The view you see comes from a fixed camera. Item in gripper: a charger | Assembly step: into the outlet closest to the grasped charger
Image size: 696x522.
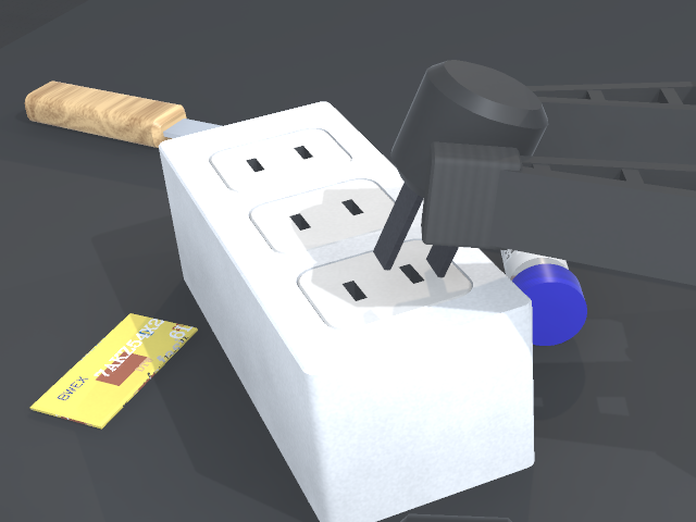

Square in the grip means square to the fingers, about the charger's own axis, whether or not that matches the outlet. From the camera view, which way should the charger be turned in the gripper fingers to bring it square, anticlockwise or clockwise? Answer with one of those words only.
clockwise

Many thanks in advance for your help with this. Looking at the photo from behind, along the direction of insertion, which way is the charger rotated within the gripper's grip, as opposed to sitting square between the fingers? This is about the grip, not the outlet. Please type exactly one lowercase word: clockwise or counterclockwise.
counterclockwise

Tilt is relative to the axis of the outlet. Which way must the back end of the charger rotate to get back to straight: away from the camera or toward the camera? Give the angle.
Toward the camera, 2°

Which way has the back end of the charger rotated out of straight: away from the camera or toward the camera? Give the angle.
Away from the camera, 2°

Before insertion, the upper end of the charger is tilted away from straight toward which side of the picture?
Right

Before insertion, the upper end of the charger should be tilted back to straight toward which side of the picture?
Left

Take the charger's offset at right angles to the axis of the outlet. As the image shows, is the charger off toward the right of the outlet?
Yes

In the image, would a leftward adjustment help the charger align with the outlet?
Yes

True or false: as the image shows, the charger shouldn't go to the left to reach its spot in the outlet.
False
